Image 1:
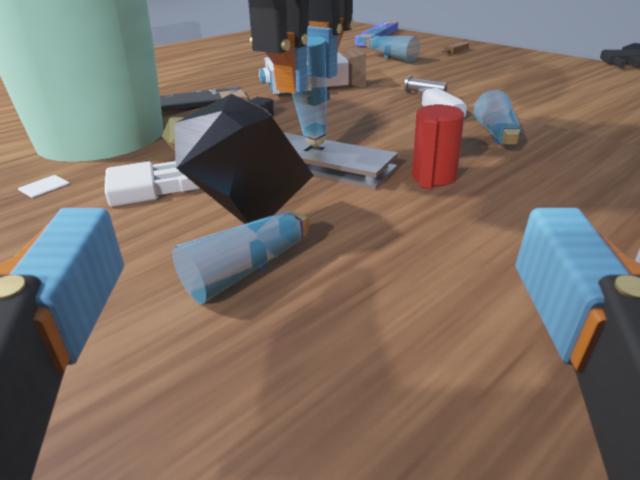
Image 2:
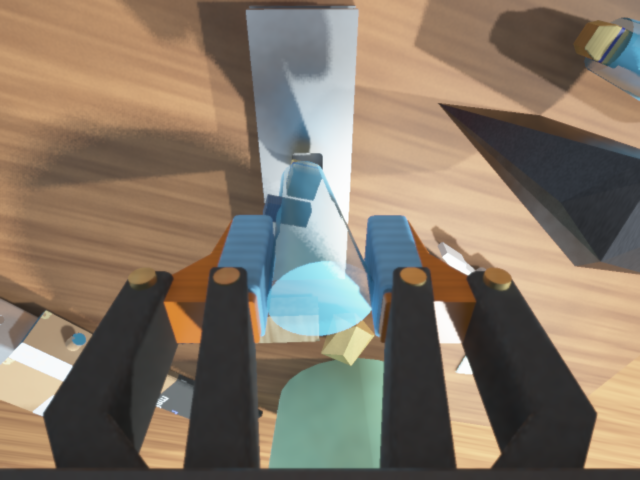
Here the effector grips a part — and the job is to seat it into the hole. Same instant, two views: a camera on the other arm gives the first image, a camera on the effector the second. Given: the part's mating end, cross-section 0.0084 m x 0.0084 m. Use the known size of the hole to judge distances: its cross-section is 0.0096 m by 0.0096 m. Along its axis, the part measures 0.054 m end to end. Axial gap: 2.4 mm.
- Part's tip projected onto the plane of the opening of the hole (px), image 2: (301, 165)
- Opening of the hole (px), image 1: (314, 149)
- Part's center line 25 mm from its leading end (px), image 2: (308, 217)
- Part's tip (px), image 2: (301, 168)
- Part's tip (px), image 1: (316, 143)
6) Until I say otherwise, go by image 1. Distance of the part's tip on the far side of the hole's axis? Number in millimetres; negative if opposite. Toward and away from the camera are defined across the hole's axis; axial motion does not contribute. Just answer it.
+1
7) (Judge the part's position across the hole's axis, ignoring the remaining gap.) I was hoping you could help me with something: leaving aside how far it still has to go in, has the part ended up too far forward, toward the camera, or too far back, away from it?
back
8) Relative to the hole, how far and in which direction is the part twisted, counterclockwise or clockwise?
It's twisted 17° clockwise.
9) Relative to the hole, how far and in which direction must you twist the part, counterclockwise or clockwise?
Twist it 17° counterclockwise.
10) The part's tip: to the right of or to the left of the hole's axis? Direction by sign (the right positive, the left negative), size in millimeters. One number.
+2
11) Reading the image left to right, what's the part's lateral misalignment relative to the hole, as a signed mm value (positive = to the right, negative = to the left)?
+2 mm
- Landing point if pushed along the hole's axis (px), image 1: (317, 148)
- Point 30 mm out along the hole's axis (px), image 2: (307, 220)
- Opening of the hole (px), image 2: (307, 167)
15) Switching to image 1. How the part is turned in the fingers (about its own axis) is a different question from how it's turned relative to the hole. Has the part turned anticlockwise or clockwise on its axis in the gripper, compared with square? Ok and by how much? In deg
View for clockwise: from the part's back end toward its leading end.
18° clockwise
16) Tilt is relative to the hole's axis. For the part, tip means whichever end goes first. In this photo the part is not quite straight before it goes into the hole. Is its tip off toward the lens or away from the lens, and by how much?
Away from the lens, 3°
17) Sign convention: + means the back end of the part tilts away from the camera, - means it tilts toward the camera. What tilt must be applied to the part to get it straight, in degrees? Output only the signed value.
+3
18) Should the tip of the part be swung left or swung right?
It should be swung left.
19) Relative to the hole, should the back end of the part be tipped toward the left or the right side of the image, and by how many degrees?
Toward the right side, 6 degrees
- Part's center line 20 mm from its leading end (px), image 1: (311, 109)
